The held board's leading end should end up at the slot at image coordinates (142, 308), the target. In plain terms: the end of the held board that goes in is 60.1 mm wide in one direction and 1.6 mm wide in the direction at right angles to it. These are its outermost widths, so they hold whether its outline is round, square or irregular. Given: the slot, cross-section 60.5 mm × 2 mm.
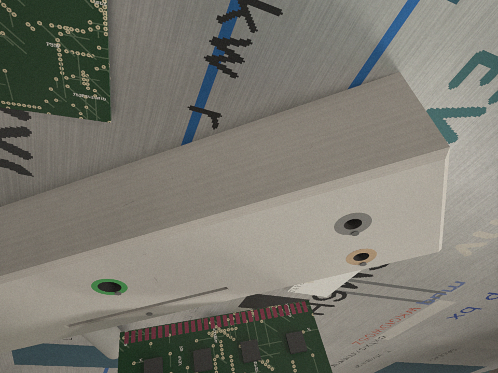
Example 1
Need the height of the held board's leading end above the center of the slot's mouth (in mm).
5.4
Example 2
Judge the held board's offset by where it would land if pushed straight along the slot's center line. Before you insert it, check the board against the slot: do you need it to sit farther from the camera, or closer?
Farther
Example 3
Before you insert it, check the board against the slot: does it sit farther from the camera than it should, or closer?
Closer
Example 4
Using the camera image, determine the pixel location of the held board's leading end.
(217, 316)
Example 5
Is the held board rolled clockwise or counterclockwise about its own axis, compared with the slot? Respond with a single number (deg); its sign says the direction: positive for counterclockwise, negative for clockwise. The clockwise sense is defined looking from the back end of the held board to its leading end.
-22
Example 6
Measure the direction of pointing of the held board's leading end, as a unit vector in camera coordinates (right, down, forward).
[-0.19, -0.70, 0.69]
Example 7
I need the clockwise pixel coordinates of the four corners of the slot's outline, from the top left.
(66, 325), (224, 287), (226, 290), (70, 327)
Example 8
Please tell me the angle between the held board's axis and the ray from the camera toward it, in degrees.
65
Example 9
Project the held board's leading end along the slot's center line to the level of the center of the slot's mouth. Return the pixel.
(217, 300)
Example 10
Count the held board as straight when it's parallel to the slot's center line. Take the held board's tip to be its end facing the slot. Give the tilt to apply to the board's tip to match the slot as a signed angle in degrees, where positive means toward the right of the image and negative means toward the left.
+6°
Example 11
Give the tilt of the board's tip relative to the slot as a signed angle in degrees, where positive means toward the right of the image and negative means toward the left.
-6°
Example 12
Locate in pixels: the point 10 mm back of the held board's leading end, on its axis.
(222, 347)
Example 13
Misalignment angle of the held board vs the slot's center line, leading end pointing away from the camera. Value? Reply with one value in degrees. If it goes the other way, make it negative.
3
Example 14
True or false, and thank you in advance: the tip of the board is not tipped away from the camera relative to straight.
False
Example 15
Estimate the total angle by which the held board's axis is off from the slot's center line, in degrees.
7
